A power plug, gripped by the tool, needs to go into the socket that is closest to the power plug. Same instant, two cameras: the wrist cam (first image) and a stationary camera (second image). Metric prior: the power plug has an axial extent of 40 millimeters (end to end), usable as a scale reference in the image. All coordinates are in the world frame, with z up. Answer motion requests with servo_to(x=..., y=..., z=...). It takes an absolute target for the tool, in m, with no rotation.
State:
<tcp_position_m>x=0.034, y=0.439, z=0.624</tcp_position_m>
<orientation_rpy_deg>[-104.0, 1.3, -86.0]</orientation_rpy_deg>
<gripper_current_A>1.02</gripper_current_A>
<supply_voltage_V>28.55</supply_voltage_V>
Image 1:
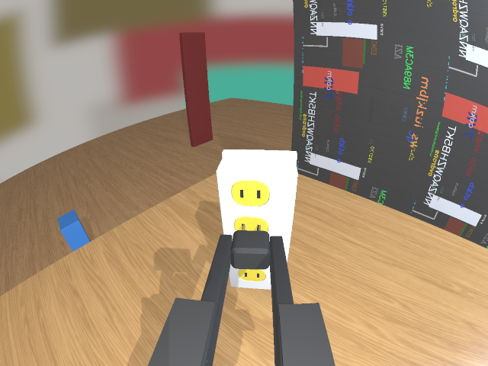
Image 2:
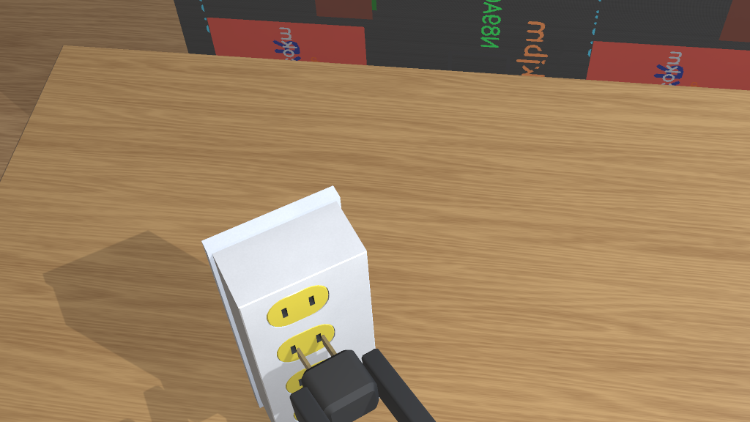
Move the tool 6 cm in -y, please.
servo_to(x=0.034, y=0.379, z=0.624)
